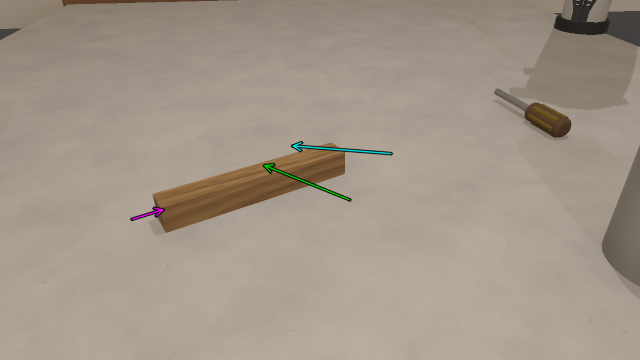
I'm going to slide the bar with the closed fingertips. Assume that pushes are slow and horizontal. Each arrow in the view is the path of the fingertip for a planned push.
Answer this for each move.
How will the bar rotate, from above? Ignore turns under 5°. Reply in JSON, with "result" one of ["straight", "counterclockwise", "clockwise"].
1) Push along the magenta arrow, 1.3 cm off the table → {"result": "straight"}
